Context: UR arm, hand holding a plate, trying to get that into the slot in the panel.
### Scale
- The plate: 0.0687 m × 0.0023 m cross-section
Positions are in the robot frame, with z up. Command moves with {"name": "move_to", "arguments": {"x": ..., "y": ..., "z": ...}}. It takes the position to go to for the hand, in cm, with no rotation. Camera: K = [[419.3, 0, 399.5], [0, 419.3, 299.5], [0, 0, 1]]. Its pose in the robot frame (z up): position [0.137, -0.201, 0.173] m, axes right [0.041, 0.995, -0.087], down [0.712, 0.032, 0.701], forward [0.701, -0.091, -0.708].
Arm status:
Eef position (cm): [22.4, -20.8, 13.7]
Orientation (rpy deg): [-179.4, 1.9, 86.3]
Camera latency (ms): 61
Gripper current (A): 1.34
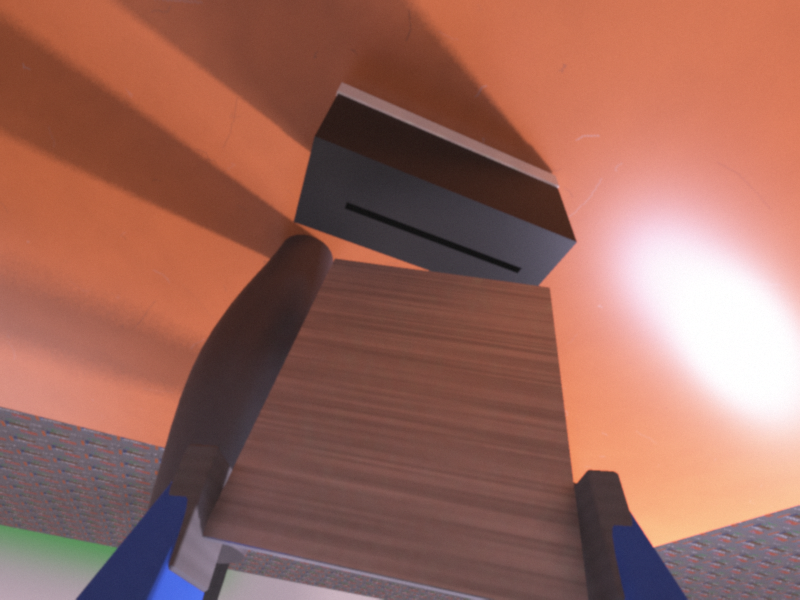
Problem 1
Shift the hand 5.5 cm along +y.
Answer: {"name": "move_to", "arguments": {"x": 22.4, "y": -15.3, "z": 13.7}}
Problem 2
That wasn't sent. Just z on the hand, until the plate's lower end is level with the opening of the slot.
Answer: {"name": "move_to", "arguments": {"x": 22.4, "y": -20.8, "z": 11.4}}
